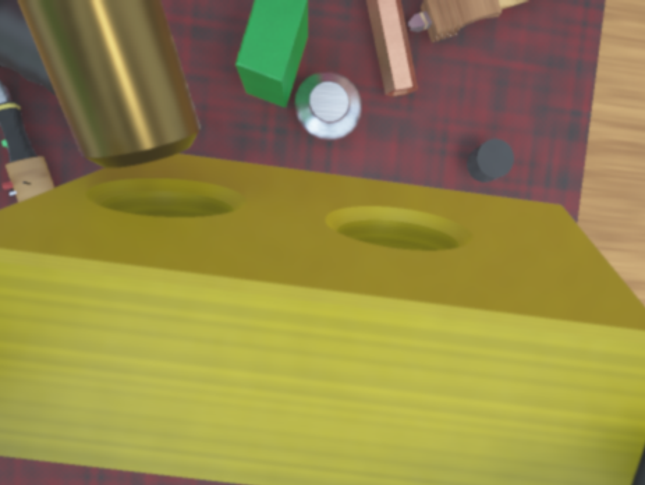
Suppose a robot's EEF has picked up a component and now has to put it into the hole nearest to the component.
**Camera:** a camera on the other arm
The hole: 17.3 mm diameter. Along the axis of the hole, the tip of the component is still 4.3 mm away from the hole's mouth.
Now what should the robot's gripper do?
Swing the component's back end 17 degrees right, pivoting on its tip. Move the component 3 mm right and 5 mm closer to the camera. Then slide it straight in.
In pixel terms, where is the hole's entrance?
(169, 196)
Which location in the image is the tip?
(147, 154)
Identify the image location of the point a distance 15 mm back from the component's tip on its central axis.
(105, 38)
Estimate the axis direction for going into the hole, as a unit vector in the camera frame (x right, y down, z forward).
[-0.13, 0.90, 0.42]
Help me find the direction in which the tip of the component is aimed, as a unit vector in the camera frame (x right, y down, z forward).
[0.16, 0.86, 0.49]
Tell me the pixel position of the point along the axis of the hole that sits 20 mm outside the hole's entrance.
(164, 36)
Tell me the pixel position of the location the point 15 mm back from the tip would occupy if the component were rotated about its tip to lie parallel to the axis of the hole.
(142, 37)
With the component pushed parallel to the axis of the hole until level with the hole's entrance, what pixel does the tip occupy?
(148, 185)
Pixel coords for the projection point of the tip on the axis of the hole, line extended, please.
(168, 164)
